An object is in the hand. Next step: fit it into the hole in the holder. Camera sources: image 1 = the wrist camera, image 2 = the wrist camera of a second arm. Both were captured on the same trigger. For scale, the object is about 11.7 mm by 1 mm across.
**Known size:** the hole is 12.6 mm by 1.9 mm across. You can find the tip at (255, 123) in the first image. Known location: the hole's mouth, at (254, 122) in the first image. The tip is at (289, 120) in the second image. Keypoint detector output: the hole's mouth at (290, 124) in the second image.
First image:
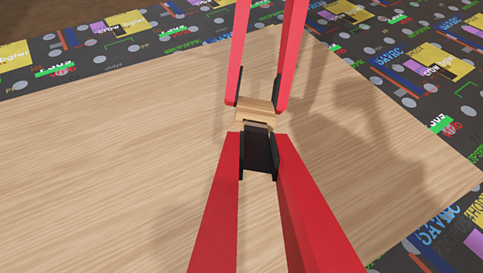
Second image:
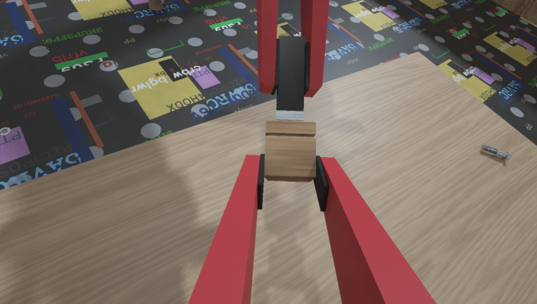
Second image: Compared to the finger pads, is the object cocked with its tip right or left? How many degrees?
0°
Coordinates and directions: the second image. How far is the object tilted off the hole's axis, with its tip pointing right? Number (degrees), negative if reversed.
0
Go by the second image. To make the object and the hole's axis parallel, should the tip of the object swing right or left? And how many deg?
0°
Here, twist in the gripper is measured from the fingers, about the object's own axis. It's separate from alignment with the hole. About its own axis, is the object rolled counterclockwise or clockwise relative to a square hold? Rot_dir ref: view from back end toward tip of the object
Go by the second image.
clockwise
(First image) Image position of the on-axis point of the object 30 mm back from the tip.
(258, 157)
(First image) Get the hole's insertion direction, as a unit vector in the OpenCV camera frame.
[0.01, -0.49, 0.87]
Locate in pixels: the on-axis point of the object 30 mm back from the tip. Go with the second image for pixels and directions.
(291, 54)
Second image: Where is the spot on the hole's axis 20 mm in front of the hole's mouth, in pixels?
(290, 80)
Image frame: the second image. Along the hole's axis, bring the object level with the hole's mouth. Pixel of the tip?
(289, 124)
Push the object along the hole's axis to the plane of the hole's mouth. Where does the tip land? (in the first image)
(255, 122)
